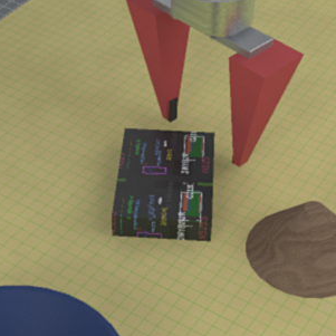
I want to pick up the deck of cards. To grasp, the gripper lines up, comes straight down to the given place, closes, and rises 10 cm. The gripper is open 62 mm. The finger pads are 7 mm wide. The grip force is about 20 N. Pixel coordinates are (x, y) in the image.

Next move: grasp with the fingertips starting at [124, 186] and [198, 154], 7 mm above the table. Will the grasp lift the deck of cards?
No
